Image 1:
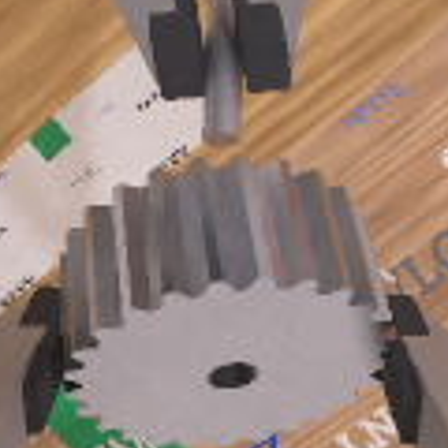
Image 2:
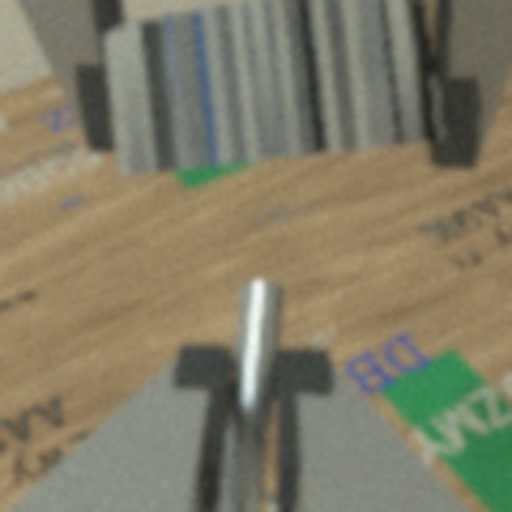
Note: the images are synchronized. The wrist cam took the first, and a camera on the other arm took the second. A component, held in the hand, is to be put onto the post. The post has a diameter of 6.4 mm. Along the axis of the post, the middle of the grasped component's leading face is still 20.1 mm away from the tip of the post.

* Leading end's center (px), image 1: (214, 260)
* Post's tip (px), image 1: (221, 139)
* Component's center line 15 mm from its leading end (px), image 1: (227, 342)
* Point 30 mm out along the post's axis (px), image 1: (216, 321)
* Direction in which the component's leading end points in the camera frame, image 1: [-0.13, -0.79, 0.60]
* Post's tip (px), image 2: (263, 286)
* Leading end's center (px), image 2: (280, 158)
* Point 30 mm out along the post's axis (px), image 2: (281, 94)
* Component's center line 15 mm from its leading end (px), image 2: (268, 59)
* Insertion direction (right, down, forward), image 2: [-0.11, 0.97, -0.20]
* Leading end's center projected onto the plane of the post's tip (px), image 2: (267, 288)
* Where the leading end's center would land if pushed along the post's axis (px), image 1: (218, 142)
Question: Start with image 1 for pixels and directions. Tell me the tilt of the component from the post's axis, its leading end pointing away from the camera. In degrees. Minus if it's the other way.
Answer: +21
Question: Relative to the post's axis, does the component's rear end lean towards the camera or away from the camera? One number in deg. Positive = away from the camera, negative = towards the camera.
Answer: -21
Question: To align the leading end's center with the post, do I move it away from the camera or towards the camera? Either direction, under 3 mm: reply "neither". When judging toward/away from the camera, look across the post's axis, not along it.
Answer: neither
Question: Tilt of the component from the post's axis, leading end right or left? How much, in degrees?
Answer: 9° left
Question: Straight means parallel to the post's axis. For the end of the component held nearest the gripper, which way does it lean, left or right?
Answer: right
